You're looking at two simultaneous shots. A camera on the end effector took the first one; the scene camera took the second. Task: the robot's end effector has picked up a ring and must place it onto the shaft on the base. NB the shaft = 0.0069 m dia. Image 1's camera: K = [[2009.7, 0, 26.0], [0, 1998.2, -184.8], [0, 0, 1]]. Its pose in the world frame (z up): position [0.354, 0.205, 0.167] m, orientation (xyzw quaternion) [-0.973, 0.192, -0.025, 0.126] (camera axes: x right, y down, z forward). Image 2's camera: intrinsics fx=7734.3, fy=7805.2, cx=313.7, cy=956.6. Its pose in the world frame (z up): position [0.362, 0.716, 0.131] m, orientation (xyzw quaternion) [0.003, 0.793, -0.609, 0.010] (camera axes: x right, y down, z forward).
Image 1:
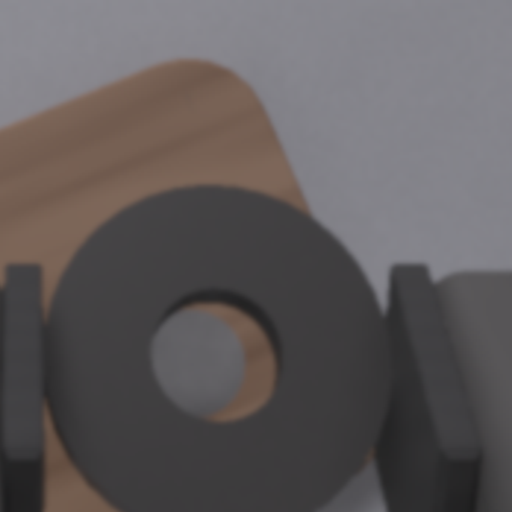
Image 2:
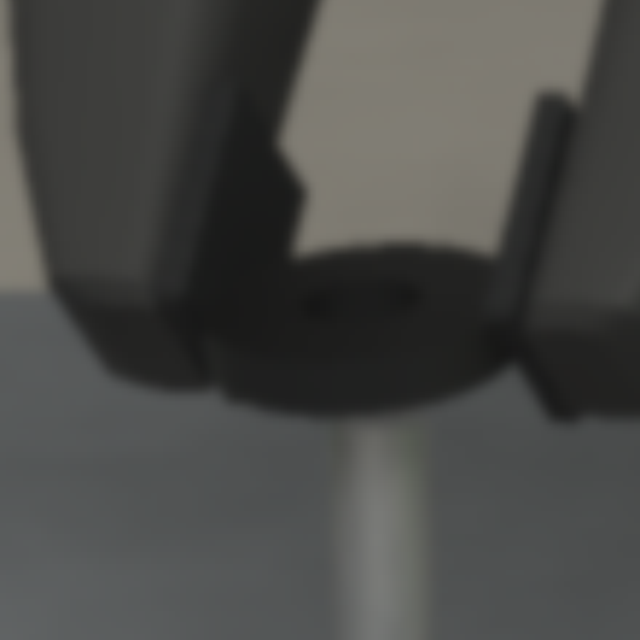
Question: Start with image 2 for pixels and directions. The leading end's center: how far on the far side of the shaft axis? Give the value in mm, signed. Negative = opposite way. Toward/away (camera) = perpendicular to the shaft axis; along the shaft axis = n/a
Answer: 0.5
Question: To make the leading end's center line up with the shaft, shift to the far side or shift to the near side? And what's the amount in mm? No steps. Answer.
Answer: near side, 0.5 mm
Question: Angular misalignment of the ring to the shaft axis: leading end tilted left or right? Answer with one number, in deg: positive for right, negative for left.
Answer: 5
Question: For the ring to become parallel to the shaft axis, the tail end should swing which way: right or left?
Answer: right
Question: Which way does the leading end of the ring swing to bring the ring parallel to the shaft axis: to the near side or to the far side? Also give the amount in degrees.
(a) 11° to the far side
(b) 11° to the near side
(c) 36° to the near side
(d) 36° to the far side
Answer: b
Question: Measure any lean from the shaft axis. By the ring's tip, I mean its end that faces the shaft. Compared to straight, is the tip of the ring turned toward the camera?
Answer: No
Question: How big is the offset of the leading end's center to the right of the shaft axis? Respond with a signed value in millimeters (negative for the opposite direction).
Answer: -0.7
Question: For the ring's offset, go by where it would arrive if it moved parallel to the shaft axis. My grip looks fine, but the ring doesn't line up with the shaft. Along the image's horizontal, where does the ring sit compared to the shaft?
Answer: To the left of it.
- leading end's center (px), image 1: (211, 367)
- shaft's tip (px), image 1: (192, 363)
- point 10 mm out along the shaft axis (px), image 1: (205, 365)
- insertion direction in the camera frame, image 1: [0.00, 0.26, 0.97]
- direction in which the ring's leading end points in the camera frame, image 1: [-0.01, 0.45, 0.89]
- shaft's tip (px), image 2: (380, 419)
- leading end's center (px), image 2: (368, 358)
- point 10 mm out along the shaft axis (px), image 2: (377, 272)
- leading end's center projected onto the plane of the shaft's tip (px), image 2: (369, 418)
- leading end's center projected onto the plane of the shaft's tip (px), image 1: (205, 366)
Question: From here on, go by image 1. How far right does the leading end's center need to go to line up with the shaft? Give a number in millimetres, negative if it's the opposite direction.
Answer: -0.9
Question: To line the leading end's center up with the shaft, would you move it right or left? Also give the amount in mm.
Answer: left, 0.9 mm
